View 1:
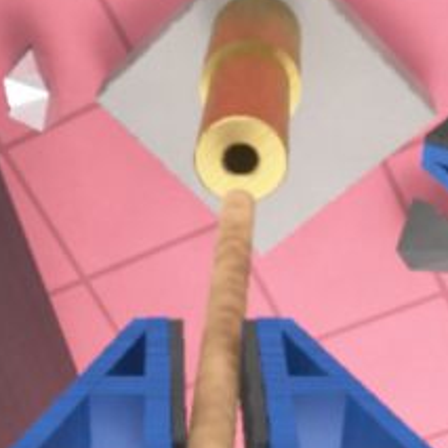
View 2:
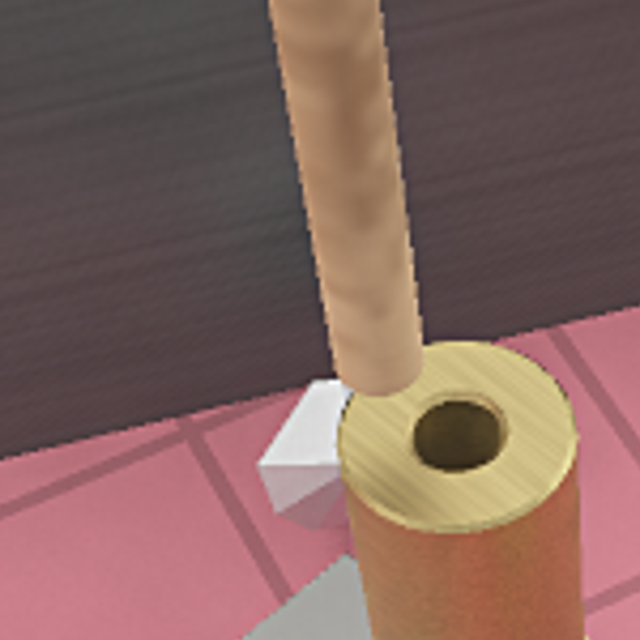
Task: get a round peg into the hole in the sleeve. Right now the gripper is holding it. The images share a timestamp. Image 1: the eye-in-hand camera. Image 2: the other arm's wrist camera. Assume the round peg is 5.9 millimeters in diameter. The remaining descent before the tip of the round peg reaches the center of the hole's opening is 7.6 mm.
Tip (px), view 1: (238, 203)
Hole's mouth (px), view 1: (240, 161)
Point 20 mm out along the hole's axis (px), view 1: (234, 213)
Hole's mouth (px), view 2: (456, 430)
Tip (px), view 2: (379, 362)
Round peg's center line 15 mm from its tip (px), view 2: (354, 198)
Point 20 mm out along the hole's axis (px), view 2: (432, 225)
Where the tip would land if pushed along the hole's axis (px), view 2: (391, 434)
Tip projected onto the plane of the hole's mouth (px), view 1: (241, 184)

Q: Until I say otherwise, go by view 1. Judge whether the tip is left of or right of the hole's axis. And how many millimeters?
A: 0.5 mm right
